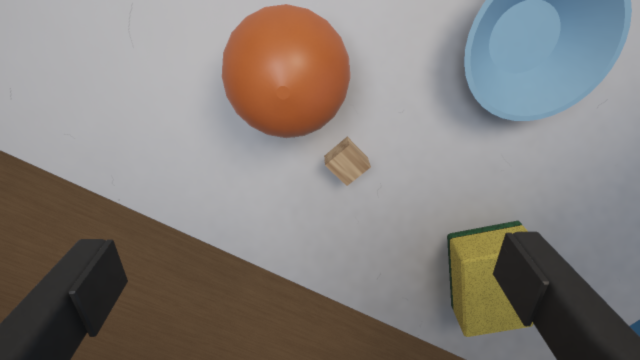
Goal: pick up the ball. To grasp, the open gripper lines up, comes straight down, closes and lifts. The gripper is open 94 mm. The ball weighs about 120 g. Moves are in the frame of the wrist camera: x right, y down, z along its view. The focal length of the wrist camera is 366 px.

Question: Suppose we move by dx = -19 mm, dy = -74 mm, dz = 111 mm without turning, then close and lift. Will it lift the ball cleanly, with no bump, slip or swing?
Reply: Yes.
